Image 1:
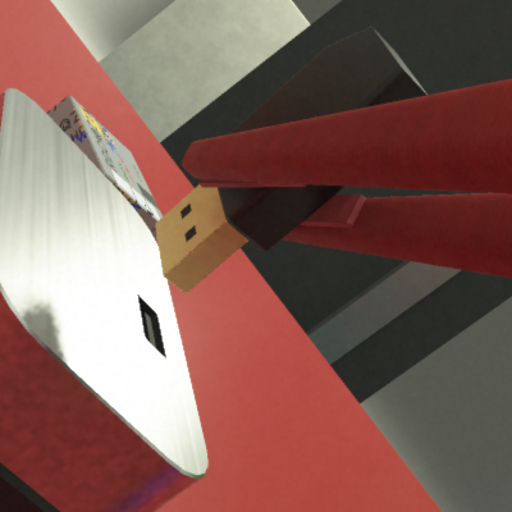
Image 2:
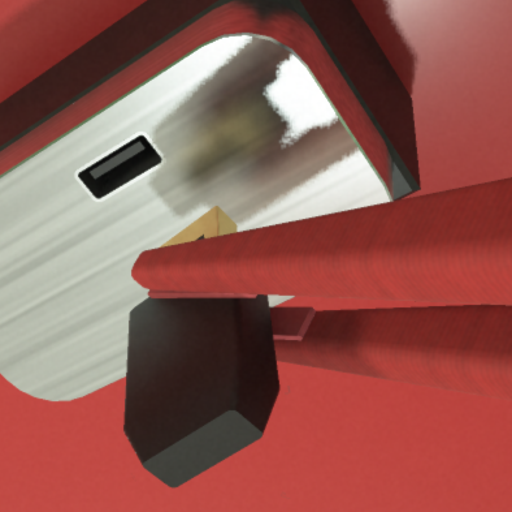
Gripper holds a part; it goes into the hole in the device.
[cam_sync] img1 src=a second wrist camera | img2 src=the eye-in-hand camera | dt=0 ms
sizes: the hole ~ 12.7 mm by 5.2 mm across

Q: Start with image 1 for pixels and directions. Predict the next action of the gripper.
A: Tilt the part's rear end 3° down in the image and 9° away from the camera, pivoting on its tip. Twist it 5° clockwise, as seen from its rear end. Shift the part 5.9 mm down in the image and 11.9 mm away from the camera. Then push it straight in.
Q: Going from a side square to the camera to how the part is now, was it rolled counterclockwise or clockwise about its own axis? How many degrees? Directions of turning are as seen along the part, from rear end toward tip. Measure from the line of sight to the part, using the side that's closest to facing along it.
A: Counterclockwise, 31°
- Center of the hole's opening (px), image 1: (151, 325)
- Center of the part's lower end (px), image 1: (169, 258)
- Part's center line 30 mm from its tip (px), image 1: (340, 109)
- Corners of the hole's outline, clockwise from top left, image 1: (136, 292), (157, 313), (167, 360), (144, 338)
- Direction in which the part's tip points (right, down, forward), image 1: [-0.72, 0.63, 0.28]
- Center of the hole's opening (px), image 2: (119, 167)
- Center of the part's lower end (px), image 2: (193, 238)
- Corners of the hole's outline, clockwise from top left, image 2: (76, 174), (142, 133), (164, 160), (97, 200)
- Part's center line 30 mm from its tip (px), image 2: (199, 389)
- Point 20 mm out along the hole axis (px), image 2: (88, 241)
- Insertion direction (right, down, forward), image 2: [0.17, -0.59, 0.79]
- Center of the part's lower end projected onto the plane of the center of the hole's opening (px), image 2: (204, 199)
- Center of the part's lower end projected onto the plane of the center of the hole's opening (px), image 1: (106, 305)
